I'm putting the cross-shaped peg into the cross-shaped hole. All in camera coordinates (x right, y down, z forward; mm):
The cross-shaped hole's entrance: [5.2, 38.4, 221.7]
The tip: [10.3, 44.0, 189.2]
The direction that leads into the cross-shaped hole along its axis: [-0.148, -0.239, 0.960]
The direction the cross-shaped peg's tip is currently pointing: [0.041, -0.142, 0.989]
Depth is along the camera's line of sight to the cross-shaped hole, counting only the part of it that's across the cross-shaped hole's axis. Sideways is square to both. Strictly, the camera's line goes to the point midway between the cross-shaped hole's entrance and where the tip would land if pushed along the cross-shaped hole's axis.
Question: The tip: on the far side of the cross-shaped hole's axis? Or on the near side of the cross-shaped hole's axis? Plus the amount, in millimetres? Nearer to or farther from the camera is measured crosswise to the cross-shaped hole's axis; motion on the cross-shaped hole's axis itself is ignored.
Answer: near side, 2.1 mm
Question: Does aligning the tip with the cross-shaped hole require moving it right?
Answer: no
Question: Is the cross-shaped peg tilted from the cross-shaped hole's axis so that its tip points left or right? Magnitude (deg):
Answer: right, 8°
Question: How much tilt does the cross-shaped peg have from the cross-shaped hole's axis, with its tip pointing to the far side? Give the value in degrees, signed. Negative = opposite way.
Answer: +10
